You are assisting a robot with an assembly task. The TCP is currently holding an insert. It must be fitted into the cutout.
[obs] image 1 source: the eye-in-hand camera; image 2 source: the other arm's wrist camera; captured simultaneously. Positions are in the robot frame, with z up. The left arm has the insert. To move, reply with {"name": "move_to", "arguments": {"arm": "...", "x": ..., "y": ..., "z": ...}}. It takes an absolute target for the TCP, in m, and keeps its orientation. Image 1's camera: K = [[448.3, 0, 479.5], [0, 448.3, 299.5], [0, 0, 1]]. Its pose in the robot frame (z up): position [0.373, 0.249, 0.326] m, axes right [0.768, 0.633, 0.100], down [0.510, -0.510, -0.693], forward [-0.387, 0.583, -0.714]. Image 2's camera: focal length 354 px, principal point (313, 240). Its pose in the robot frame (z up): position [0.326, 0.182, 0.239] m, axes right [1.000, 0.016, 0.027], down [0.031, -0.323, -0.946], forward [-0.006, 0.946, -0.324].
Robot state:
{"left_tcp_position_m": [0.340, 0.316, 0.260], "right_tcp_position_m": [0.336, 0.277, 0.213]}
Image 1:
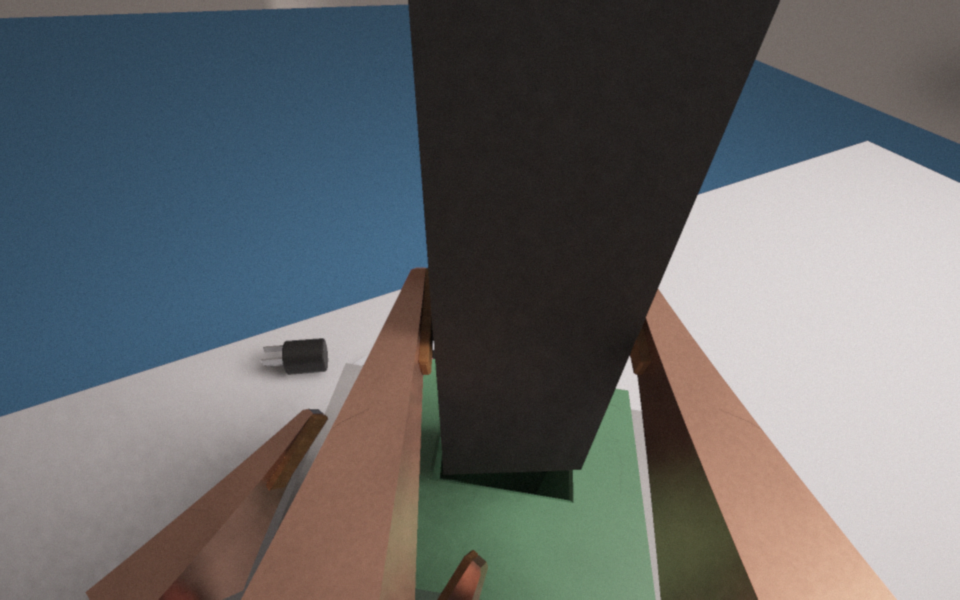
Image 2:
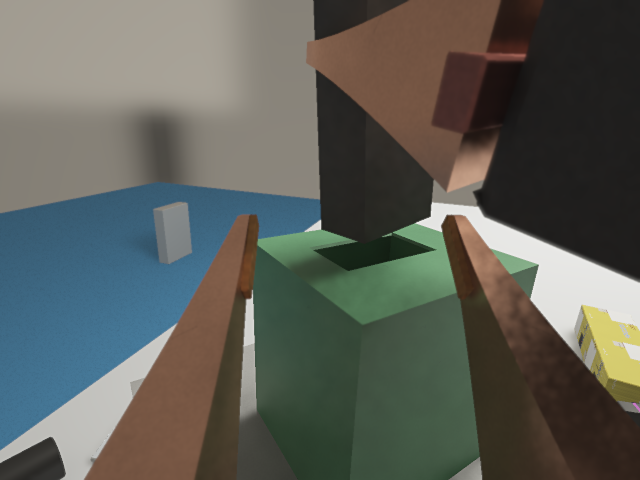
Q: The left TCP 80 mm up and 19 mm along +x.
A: {"name": "move_to", "arguments": {"arm": "left", "x": 0.359, "y": 0.316, "z": 0.340}}
